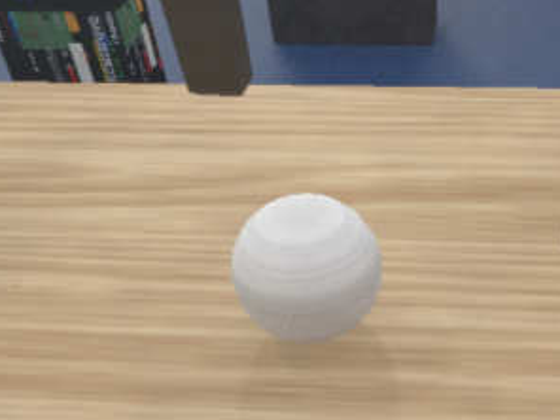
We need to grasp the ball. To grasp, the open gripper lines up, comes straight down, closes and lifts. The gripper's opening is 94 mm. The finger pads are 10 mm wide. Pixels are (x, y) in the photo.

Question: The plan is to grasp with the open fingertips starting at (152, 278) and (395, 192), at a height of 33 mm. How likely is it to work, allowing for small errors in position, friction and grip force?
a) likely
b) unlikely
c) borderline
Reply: c
